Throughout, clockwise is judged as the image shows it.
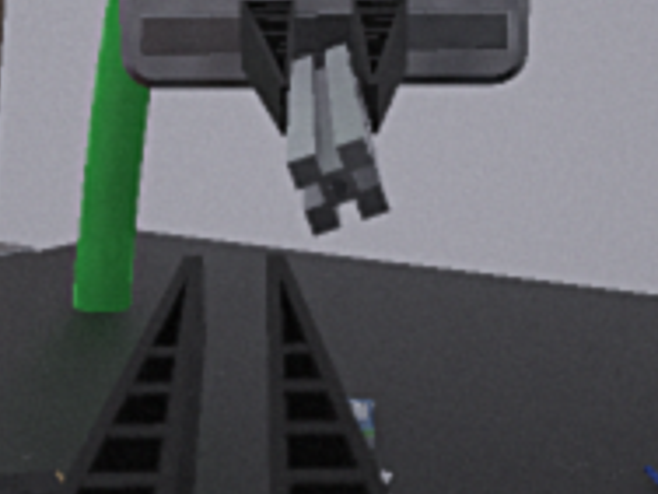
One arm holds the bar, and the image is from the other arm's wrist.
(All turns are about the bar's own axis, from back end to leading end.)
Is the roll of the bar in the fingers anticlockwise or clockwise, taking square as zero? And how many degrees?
19° anticlockwise
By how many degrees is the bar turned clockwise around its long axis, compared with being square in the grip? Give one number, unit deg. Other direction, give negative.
-19
